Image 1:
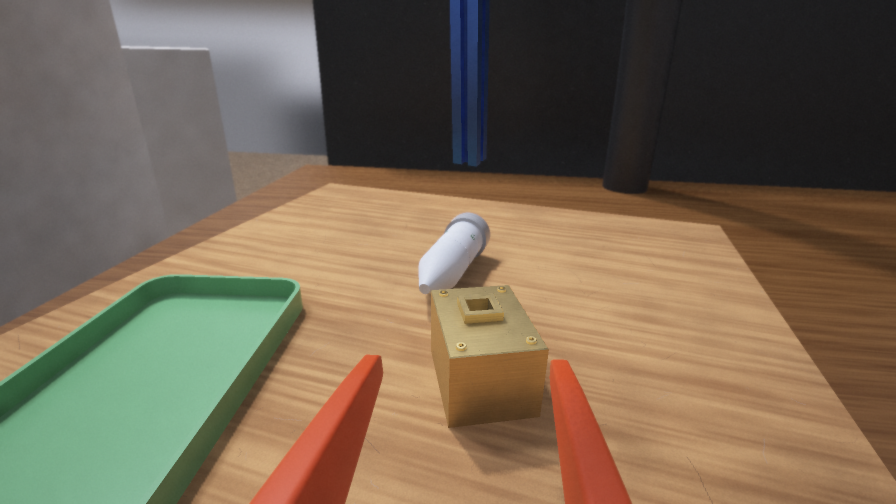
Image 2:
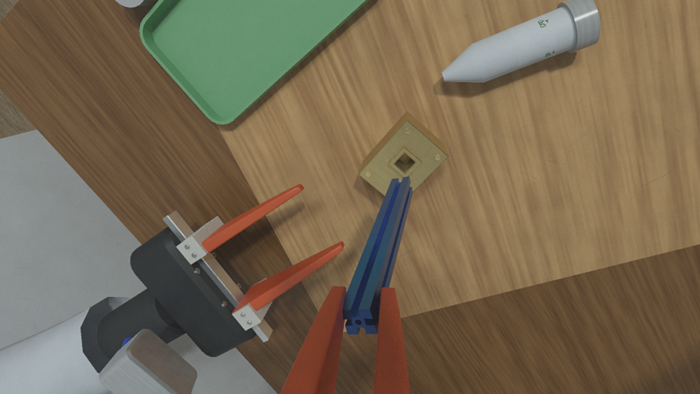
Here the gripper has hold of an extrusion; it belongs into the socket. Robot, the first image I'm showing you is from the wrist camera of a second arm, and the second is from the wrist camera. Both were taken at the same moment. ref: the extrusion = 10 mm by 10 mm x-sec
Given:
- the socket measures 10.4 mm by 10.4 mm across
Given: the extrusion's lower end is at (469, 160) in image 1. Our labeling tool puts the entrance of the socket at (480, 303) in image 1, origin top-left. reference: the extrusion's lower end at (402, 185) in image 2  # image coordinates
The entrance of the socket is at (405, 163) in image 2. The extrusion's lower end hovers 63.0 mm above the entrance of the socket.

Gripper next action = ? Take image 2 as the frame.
Tilt the extrusion's back end 7° to the right and 3° toward the viewer, pivoting on its tip. Twist it 36° anticlockwise, as seen from its back end. Shift the extrusion 1.7 mm to the right and 7.1 mm away from the viewer. Then guide it straight in.
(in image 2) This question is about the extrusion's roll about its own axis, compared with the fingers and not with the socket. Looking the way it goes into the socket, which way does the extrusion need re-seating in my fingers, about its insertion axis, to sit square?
Clockwise
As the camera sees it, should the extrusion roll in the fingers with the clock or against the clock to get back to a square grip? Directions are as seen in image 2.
with the clock
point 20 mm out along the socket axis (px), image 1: (482, 262)
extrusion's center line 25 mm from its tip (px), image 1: (469, 94)
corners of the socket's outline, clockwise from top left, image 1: (466, 298), (488, 296), (494, 308), (471, 310)
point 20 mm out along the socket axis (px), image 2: (405, 172)
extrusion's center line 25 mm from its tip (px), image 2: (396, 205)
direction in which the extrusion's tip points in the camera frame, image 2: [0.25, -0.43, 0.87]
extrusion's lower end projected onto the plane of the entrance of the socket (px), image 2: (402, 153)
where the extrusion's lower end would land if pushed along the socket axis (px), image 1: (464, 299)
